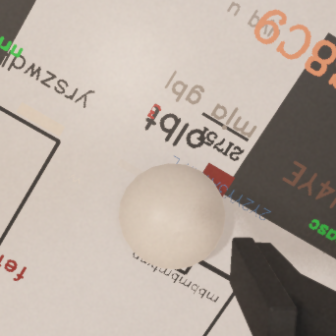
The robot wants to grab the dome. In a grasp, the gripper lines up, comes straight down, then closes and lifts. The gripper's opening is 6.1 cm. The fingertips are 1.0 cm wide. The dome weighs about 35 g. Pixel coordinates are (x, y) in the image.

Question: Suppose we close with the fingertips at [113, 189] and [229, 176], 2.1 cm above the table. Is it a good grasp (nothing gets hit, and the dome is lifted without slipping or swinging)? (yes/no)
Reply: no
